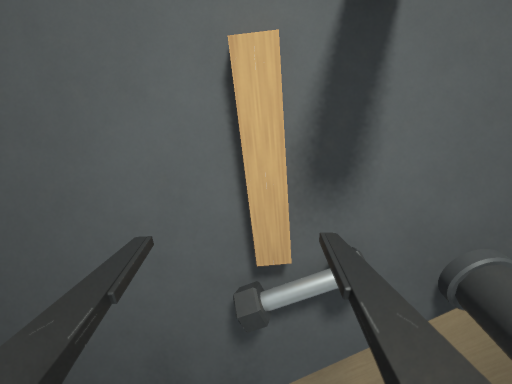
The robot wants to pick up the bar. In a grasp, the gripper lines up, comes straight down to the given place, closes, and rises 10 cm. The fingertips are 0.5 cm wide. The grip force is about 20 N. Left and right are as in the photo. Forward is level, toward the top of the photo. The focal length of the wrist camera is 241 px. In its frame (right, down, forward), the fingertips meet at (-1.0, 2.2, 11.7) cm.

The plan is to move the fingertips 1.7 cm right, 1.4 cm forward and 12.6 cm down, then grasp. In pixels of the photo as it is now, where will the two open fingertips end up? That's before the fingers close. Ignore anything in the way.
(219, 149) and (305, 147)

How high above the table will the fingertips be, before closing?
2.6 cm

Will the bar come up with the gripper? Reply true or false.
false

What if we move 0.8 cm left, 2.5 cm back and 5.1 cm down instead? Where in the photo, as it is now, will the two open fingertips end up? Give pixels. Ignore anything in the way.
(175, 227) and (287, 225)

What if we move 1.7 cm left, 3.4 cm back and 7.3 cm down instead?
(173, 222) and (271, 220)

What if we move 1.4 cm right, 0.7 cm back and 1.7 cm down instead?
(192, 232) and (334, 229)

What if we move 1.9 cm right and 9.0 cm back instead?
(207, 358) and (333, 356)
